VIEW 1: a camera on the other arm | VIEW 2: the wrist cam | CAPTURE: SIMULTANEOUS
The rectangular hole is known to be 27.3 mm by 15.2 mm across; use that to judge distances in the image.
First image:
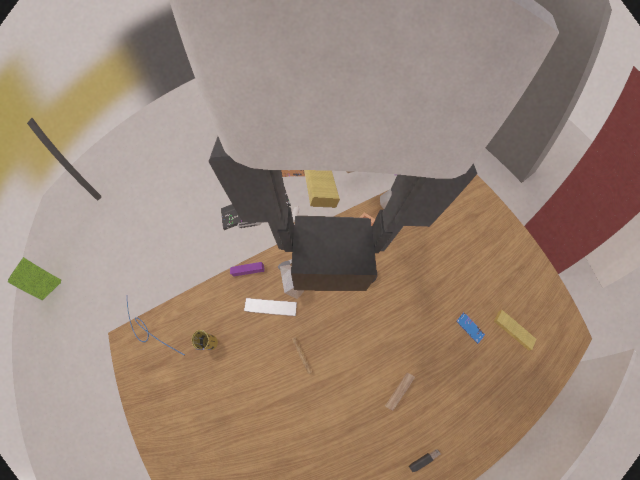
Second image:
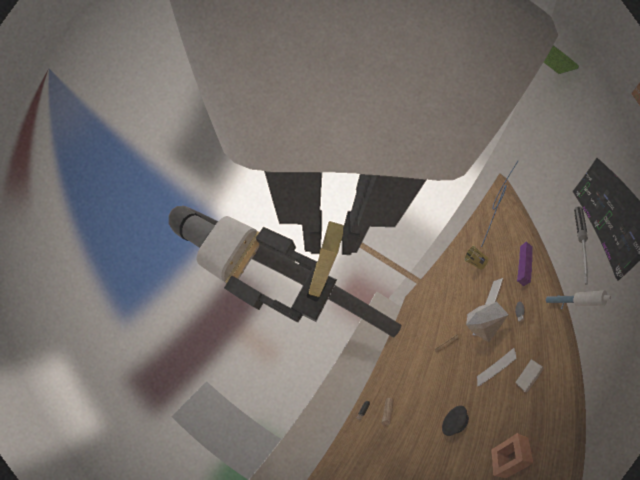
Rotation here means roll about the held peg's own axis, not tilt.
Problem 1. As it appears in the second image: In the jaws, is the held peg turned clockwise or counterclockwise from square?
Clockwise
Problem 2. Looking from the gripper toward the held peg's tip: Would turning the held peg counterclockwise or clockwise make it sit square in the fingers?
Counterclockwise
